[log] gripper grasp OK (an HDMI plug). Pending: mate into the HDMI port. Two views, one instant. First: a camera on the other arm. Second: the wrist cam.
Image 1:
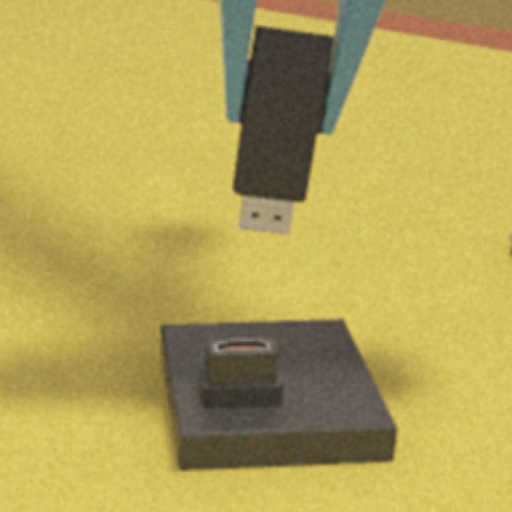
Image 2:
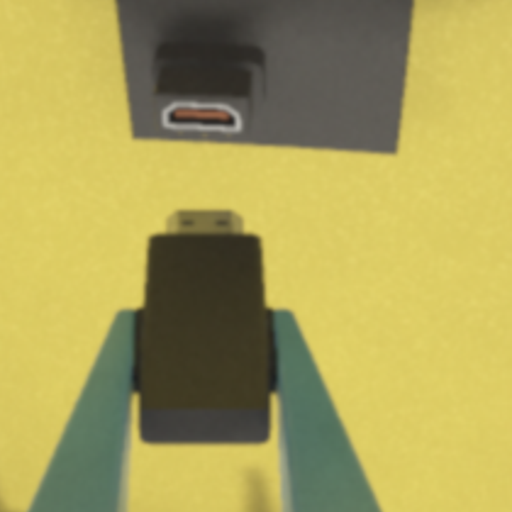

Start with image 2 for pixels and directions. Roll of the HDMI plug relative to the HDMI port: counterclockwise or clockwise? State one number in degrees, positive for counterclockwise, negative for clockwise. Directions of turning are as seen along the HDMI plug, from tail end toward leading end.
-2
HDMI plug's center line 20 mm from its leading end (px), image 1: [275, 153]

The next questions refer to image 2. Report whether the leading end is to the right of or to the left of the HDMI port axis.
Right

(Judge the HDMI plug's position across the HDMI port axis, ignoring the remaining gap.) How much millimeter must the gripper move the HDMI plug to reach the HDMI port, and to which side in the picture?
4.7 mm to the left
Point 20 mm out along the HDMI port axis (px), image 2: [187, 180]
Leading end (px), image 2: [204, 218]
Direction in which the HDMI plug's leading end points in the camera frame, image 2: [0.00, -0.71, 0.71]

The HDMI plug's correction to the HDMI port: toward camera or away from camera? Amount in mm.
Away from camera, 3.1 mm.
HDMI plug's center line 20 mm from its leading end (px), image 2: [204, 291]
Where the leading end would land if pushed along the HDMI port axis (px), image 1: [258, 341]
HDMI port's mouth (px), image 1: [241, 345]

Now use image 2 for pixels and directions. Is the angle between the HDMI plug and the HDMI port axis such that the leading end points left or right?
Left

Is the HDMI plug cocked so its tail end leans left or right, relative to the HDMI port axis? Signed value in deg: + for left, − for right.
-6

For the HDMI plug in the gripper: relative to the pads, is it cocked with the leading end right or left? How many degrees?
0°

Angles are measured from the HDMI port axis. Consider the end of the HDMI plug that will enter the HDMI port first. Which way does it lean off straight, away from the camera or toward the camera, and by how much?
Away from the camera, 8°

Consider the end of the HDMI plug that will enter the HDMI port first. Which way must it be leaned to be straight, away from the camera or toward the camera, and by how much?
Toward the camera, 8°
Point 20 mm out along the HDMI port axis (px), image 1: [243, 277]
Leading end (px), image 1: [263, 230]
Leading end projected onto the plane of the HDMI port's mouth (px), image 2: [225, 109]
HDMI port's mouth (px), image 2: [201, 116]

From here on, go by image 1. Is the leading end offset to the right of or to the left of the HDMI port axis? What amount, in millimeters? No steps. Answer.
4.8 mm right

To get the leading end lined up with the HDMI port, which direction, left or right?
Left
